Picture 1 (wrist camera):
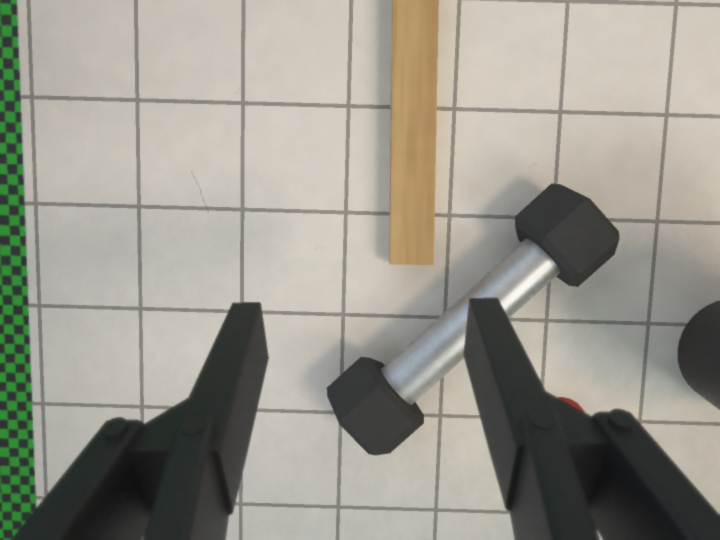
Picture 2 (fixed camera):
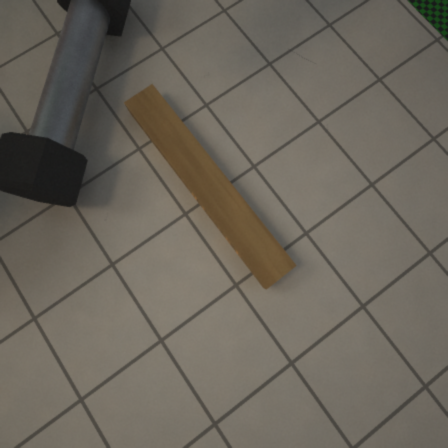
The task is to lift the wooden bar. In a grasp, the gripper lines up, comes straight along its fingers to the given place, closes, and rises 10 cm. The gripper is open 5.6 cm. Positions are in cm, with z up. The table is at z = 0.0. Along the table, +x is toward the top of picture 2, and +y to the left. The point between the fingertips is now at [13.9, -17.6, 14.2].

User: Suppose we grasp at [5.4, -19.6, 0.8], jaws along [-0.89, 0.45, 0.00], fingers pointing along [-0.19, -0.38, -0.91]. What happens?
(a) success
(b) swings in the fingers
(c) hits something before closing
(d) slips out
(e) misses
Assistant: c
